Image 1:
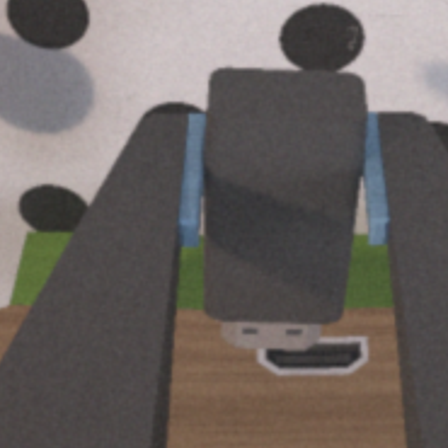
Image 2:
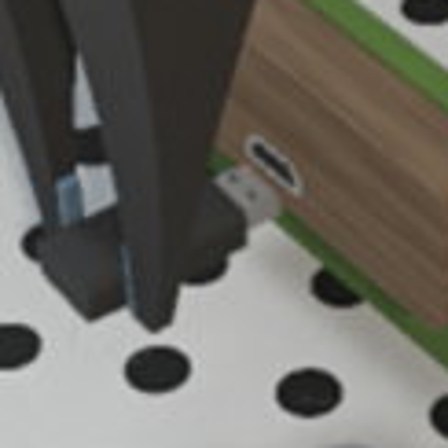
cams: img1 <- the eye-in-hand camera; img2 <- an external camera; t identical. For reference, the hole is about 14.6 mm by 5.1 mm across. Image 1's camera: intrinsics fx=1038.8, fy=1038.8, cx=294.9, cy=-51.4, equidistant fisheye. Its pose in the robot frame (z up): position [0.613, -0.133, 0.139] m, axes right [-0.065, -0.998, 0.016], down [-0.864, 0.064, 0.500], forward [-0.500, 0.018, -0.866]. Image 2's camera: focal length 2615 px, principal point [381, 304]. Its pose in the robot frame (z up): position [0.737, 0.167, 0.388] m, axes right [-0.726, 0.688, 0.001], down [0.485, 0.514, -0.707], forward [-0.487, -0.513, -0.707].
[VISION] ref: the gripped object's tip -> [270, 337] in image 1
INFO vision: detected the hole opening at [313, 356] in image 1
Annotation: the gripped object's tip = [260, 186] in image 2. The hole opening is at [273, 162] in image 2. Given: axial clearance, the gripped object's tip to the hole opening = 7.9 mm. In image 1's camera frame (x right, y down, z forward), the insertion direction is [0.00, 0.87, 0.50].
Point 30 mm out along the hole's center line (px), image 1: [315, 217]
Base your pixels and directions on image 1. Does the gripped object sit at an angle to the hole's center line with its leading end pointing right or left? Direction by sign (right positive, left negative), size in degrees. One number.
-3
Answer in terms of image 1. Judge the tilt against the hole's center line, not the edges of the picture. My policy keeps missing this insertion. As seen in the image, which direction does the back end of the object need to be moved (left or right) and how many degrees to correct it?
Left, 3 degrees
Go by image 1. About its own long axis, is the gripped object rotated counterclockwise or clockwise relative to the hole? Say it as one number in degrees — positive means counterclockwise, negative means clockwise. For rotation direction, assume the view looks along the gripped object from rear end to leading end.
0
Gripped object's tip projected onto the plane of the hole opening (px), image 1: [271, 370]
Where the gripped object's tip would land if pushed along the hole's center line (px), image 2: [292, 169]
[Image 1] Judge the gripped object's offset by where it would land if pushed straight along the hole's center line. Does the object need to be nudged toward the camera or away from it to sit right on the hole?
Away from it
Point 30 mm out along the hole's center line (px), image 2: [151, 229]
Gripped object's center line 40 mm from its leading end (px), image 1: [285, 127]
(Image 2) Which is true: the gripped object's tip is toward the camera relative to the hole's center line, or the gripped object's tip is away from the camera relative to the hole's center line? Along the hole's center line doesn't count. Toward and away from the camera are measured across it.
Toward
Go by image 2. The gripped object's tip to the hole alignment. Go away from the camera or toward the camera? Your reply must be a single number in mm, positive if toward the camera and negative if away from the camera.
-6.1
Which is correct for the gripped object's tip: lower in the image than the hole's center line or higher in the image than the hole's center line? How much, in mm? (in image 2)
Lower, 2.9 mm
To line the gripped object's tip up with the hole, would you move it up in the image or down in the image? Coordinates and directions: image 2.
Up
